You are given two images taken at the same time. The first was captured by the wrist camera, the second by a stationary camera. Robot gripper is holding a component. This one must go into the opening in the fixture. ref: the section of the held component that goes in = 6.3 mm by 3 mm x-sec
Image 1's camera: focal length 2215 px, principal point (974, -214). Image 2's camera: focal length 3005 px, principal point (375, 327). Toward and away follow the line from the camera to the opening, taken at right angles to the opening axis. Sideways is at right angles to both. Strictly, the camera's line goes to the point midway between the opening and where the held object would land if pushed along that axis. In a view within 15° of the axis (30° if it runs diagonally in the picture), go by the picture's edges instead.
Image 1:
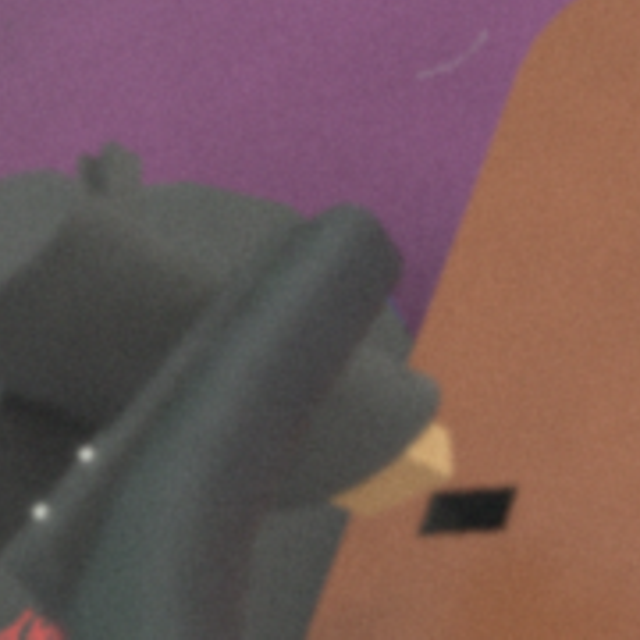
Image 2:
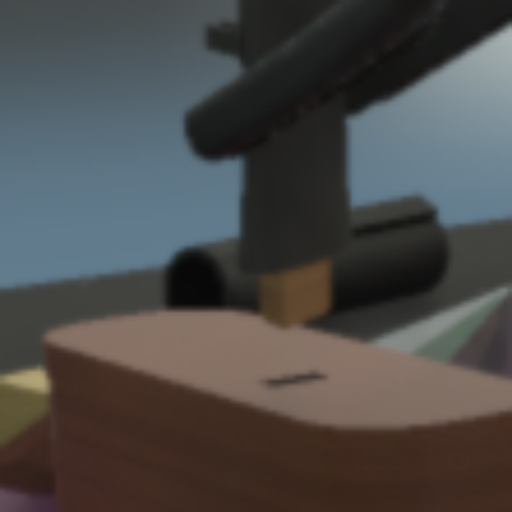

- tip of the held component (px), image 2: (295, 317)
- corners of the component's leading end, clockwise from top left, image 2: (265, 322), (305, 305), (325, 313), (285, 330)
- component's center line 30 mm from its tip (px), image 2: (294, 19)
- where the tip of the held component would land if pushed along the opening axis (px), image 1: (460, 529)
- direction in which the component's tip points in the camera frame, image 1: [0.42, 0.53, 0.74]
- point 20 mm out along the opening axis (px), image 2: (280, 175)
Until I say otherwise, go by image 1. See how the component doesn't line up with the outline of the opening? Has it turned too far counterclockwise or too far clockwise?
counterclockwise
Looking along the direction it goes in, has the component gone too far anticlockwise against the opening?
Yes
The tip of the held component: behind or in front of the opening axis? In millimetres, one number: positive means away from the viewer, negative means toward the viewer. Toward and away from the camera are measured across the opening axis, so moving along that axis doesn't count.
-0.8
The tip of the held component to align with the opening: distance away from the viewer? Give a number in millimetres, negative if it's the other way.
0.8
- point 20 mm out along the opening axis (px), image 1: (301, 329)
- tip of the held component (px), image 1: (411, 476)
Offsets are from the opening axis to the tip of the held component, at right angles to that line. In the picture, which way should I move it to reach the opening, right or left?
right
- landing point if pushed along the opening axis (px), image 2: (299, 381)
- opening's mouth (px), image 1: (467, 510)
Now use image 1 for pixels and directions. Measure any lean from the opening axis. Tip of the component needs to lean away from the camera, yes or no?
No
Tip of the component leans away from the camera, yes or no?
Yes
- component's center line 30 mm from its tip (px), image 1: (53, 299)
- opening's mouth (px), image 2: (293, 379)
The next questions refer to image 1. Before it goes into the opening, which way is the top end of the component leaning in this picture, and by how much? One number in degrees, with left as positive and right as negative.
13°
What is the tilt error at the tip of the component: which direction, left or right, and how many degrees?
Right, 13°
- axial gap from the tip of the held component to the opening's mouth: 6.3 mm
